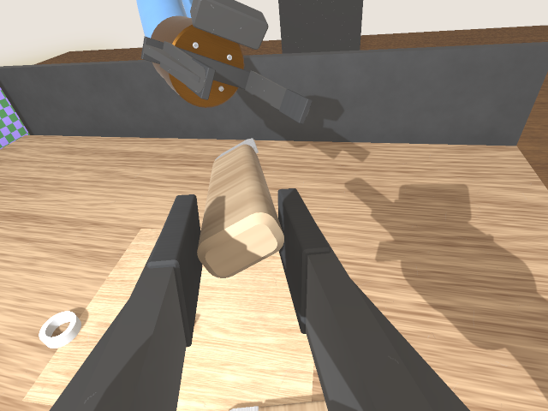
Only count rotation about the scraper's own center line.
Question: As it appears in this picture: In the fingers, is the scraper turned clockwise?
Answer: No
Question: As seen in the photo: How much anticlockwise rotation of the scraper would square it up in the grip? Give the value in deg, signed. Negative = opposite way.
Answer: -27.2
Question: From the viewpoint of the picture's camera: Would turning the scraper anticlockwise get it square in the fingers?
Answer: No
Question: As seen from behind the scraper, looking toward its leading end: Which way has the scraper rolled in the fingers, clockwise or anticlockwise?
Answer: Anticlockwise
